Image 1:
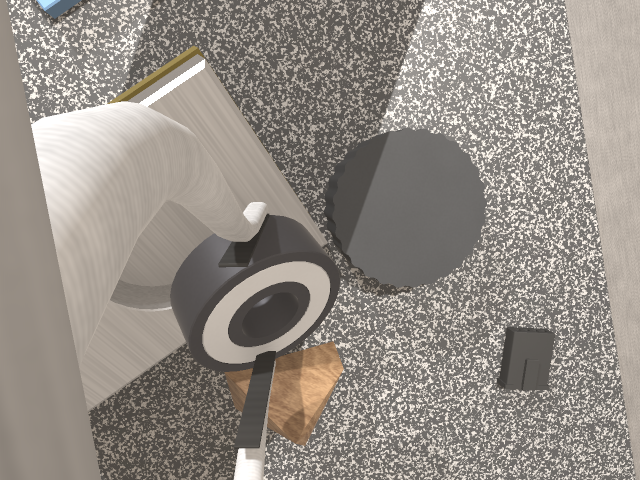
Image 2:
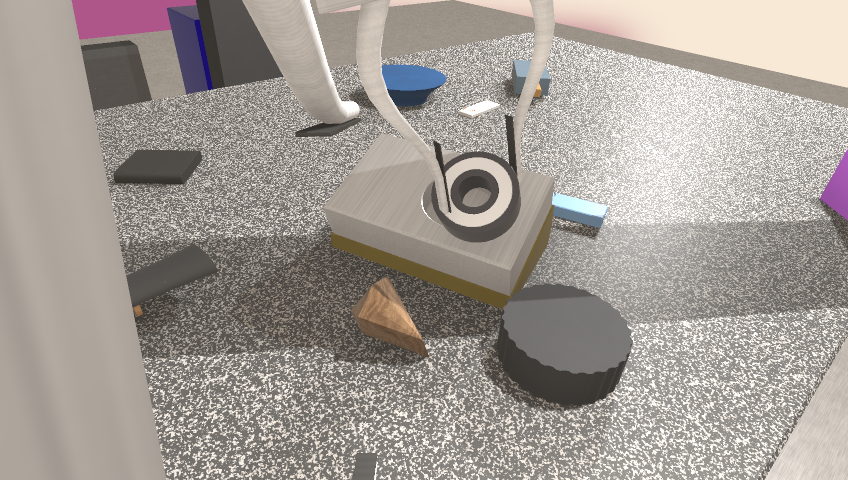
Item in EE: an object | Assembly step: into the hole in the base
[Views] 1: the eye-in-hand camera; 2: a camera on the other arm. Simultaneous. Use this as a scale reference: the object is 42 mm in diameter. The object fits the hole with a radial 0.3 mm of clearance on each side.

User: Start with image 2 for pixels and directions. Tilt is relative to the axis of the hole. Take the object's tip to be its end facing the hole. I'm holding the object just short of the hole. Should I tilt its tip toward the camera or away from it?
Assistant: Toward the camera.
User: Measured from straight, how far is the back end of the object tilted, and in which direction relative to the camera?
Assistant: 20°, toward the camera
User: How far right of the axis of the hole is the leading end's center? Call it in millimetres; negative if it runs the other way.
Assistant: 9.4
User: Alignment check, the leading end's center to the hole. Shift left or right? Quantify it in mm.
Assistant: Left, 9.4 mm
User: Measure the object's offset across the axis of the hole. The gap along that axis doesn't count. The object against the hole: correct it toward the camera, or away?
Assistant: away
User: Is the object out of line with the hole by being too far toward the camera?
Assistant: Yes
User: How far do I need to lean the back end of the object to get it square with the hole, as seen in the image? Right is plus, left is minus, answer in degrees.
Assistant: 7°
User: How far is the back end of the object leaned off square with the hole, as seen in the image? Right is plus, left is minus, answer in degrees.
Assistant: -7°
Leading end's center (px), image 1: (247, 277)
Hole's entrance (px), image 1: (154, 247)
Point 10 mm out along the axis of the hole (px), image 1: (154, 263)
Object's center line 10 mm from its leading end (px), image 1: (263, 303)
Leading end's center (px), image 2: (478, 202)
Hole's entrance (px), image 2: (460, 197)
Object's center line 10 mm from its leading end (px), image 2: (475, 194)
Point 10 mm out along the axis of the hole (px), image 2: (458, 185)
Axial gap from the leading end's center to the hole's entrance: 19.3 mm
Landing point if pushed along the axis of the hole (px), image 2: (479, 226)
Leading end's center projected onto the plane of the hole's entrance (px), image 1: (236, 247)
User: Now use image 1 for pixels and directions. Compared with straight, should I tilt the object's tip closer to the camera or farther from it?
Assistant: Farther from the camera.
